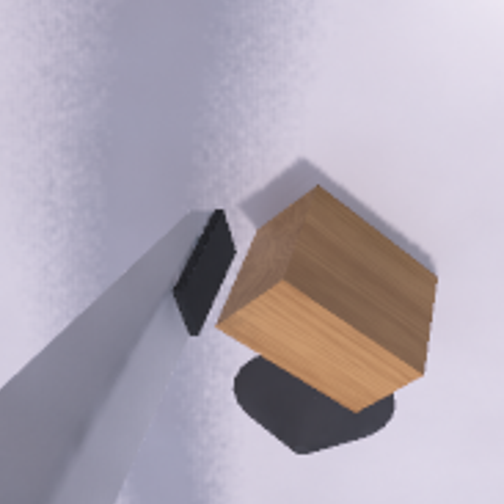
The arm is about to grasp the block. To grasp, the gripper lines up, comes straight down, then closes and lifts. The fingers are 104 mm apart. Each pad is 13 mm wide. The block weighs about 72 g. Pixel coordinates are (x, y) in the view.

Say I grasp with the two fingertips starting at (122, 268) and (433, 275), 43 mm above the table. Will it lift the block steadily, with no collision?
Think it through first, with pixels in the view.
Way in: clear.
The fingers overlap it by 6 mm from their tips.
They meet a corner or a slope.
That's too steep for friction to hold.
Answer: No.
